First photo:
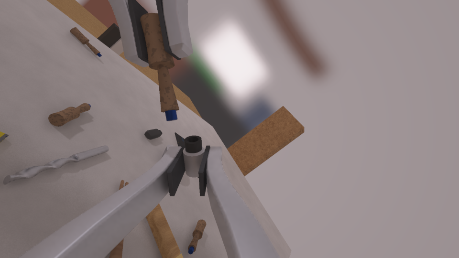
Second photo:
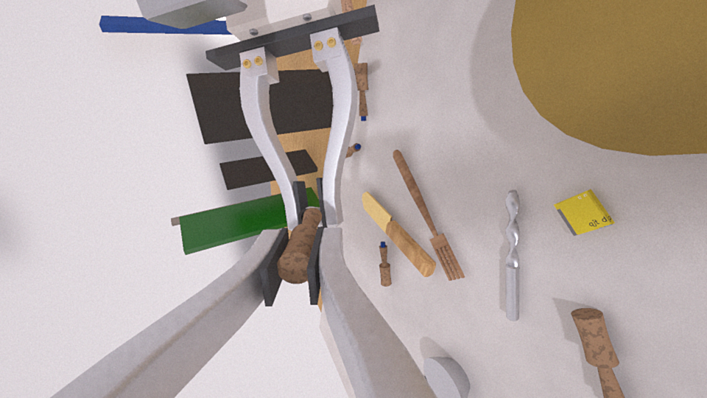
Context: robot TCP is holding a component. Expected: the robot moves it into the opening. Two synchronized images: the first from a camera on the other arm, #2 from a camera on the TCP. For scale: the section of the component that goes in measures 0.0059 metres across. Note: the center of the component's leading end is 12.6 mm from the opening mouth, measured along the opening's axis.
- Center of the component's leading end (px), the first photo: [172, 120]
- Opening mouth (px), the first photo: [193, 139]
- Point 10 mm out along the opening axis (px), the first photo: [191, 123]
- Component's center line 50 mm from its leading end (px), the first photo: [155, 28]
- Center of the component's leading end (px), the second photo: [314, 212]
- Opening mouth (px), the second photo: [306, 216]
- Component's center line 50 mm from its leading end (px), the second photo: [297, 261]
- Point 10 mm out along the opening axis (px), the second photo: [298, 216]
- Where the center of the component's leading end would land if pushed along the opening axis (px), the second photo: [321, 213]
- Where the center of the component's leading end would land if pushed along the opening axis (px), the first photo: [175, 140]

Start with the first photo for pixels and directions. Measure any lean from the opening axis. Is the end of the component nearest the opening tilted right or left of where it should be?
right

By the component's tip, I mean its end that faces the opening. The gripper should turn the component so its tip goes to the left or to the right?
So the tip goes to the left.

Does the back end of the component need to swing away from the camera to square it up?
No

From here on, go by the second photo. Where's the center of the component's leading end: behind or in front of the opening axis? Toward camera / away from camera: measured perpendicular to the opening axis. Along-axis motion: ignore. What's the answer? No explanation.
In front
